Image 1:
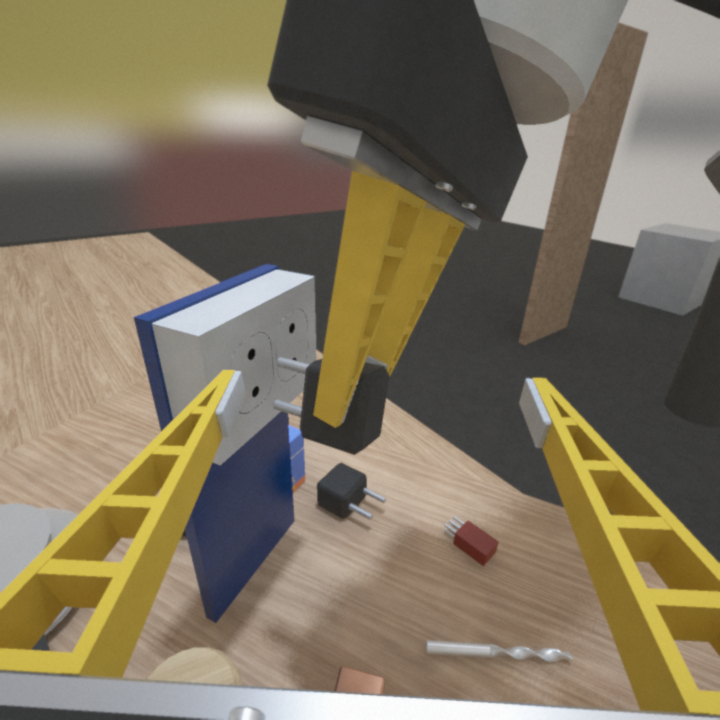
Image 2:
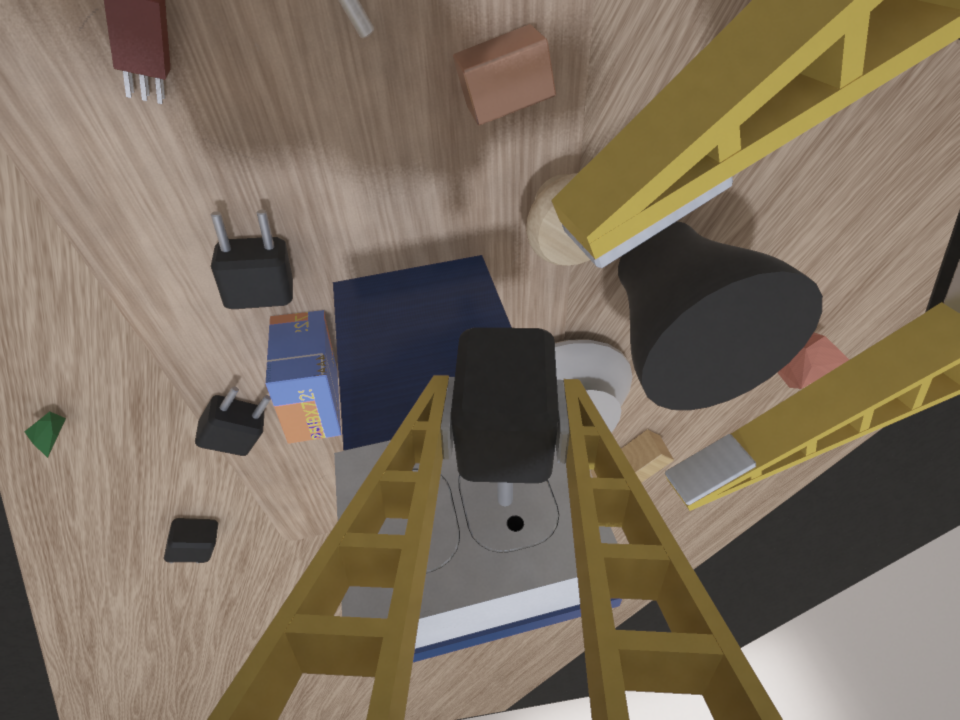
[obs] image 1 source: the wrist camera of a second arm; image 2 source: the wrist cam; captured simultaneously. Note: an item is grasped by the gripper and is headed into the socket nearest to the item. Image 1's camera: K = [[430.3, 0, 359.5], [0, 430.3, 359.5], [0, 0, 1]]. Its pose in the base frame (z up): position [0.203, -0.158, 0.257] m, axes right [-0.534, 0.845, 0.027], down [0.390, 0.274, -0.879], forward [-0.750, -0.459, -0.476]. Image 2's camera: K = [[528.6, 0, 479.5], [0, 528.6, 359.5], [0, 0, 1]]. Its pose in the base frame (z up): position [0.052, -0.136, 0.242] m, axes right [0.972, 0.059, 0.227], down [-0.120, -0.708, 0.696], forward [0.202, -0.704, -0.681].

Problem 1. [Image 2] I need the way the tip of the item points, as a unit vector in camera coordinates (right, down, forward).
[0.04, 0.68, 0.74]
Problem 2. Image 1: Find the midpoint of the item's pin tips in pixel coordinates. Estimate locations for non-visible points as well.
[277, 383]
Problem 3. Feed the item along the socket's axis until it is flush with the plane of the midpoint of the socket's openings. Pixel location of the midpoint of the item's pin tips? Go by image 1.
[253, 376]
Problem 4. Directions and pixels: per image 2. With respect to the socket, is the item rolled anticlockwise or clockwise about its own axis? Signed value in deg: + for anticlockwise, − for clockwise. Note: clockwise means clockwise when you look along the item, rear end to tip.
-16
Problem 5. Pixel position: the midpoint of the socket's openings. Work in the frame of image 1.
[253, 373]
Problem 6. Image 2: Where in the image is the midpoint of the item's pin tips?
[505, 471]
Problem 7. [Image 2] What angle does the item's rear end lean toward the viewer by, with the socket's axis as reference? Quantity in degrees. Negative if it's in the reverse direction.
1
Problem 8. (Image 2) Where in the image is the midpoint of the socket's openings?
[507, 496]
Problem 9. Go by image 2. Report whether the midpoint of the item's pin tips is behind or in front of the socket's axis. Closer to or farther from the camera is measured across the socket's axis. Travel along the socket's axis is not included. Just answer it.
behind
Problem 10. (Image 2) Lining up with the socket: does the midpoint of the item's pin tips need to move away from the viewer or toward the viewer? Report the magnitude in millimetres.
toward, 1.4 mm
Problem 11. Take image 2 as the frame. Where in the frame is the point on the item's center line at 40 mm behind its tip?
[505, 385]
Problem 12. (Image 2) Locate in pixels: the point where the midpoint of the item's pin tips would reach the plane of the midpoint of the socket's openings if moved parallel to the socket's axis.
[506, 492]
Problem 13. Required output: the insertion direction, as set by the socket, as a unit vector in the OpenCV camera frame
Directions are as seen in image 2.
[0.06, 0.69, 0.72]
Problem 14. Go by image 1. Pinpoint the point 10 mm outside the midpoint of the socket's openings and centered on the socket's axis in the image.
[272, 378]
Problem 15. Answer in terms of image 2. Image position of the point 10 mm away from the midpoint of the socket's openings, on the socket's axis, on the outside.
[506, 479]
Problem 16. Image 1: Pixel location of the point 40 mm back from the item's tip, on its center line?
[360, 407]
